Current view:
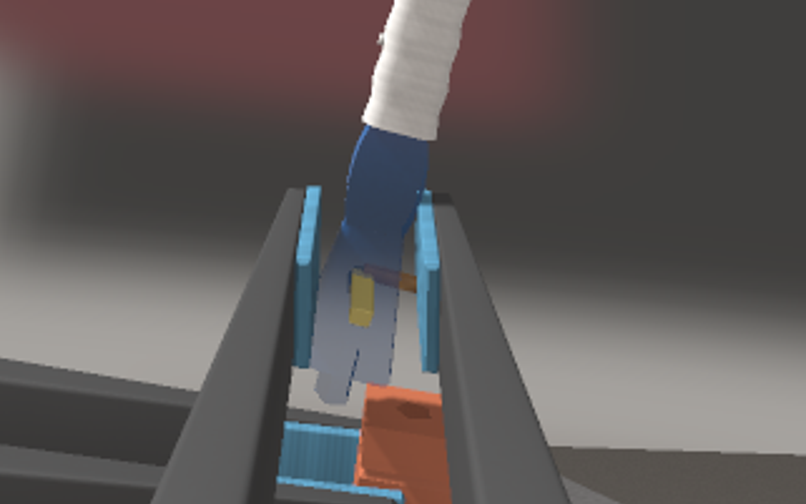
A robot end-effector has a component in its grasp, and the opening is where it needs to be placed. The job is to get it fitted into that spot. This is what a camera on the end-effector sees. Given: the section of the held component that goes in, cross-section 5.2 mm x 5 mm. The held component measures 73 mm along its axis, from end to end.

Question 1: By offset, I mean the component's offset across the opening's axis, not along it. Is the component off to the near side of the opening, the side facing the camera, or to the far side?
near
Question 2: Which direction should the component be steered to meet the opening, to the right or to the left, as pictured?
It should be steered to the right.
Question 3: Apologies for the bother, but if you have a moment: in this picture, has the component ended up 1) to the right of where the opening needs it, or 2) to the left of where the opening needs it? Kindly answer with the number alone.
2
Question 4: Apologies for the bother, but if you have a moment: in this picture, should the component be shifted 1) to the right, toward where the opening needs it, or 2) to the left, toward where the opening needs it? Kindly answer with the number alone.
1
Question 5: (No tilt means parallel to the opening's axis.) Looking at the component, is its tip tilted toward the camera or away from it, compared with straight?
away
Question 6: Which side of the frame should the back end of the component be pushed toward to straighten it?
Left
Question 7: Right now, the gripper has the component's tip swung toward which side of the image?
Left
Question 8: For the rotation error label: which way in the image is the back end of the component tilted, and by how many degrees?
Right, 6°
